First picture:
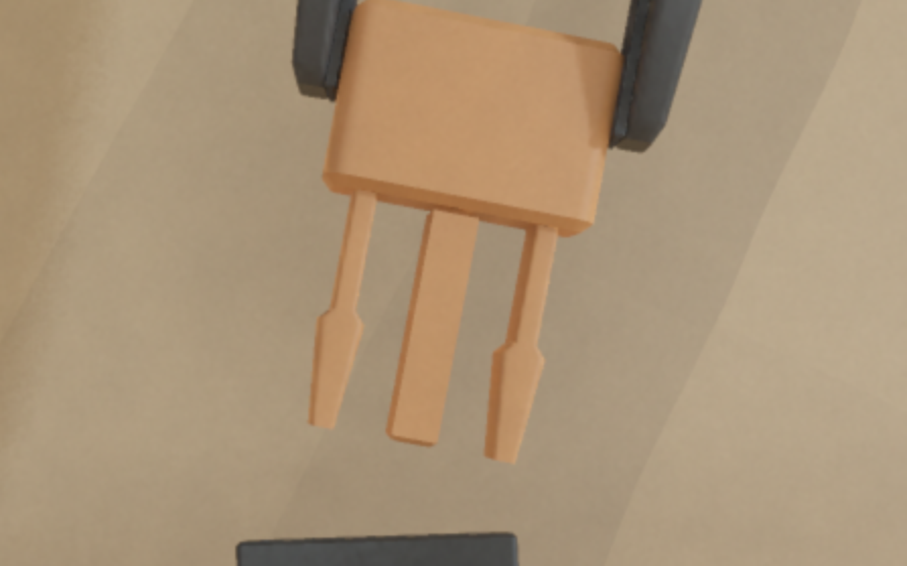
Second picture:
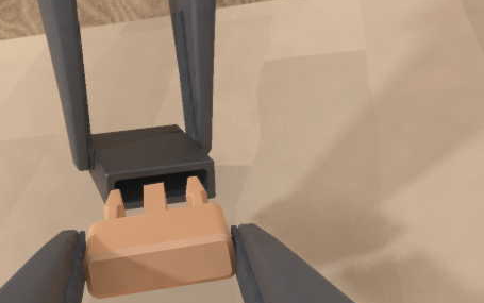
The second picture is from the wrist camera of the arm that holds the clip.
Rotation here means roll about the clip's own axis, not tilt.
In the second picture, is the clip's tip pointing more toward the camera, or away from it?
Away

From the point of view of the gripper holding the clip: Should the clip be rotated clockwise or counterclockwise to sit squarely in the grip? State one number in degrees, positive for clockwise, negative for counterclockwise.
8
